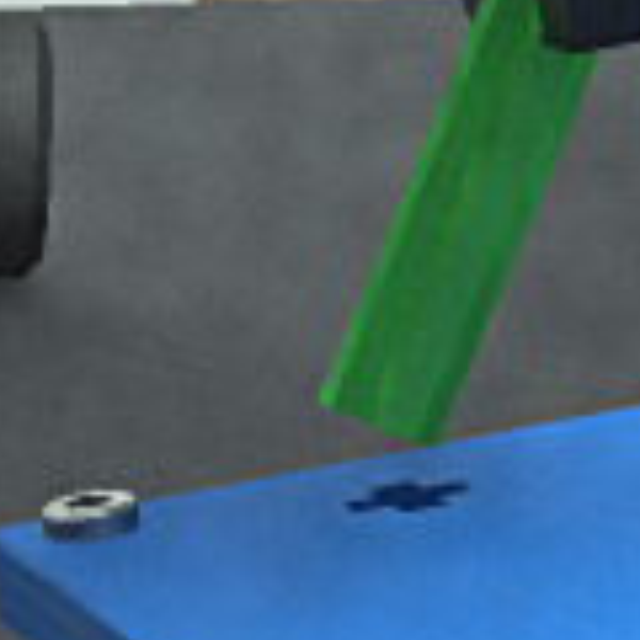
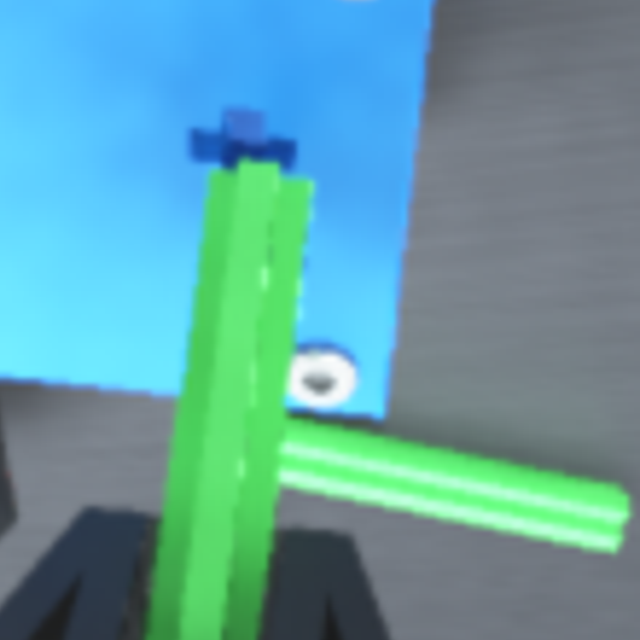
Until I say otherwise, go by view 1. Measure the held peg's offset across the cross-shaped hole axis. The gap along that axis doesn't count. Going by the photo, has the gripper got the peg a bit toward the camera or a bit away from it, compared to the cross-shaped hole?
A bit away from the camera, 1.5 mm.
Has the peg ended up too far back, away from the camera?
Yes
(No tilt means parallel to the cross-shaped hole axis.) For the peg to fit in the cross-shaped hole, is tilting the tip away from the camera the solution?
Yes
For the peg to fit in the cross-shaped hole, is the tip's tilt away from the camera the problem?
No
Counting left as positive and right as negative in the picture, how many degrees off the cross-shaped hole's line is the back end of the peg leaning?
-29°
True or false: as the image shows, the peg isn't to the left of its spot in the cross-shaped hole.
False
